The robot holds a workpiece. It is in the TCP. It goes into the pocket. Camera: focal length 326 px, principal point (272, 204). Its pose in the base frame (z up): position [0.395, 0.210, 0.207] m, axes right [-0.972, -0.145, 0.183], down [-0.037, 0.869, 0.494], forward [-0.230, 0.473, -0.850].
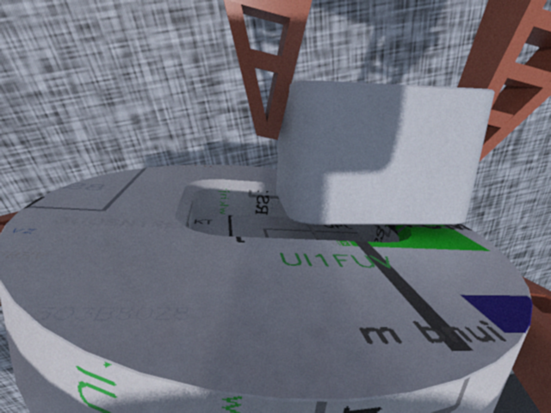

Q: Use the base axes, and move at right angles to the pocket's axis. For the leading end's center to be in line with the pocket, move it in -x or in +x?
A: +x
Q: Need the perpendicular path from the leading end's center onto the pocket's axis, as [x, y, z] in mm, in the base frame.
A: [17.0, 0.5, -2.7]
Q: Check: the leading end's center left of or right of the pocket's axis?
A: Right
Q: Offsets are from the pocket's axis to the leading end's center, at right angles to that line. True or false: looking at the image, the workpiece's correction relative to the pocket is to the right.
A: False
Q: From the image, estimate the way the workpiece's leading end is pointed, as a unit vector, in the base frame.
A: [-0.06, 0.97, 0.22]
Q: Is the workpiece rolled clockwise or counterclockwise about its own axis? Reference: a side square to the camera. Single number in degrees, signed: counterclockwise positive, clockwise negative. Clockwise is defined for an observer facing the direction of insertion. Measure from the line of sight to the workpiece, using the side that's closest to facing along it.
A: 23
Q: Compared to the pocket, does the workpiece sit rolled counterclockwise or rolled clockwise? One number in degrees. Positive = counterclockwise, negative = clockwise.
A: -2
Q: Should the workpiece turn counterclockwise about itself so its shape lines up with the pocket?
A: Yes
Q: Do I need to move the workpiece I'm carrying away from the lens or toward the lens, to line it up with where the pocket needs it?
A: I need to move it toward the lens.
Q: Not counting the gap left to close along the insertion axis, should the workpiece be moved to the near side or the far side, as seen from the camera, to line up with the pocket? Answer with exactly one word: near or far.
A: near
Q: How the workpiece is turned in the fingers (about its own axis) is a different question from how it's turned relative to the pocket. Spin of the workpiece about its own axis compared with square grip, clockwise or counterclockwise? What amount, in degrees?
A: 0 degrees
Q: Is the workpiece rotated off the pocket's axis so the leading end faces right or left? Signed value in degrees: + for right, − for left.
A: 4
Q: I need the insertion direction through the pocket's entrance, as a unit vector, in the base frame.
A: [0.00, 0.98, 0.18]
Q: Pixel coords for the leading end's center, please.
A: (360, 204)
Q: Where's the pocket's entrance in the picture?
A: (288, 204)
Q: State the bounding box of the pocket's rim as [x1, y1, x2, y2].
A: [181, 179, 417, 239]
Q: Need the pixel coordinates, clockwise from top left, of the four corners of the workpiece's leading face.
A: (273, 189), (407, 190), (476, 224), (291, 225)
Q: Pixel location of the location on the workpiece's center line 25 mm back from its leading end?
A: (374, 94)
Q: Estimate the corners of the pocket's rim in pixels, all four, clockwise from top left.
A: (195, 179), (351, 190), (417, 239), (181, 229)
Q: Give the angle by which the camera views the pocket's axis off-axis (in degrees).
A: 72 degrees
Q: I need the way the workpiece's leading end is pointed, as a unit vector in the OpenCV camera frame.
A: [-0.04, 0.96, 0.29]
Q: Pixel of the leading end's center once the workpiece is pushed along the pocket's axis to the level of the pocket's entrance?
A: (359, 211)
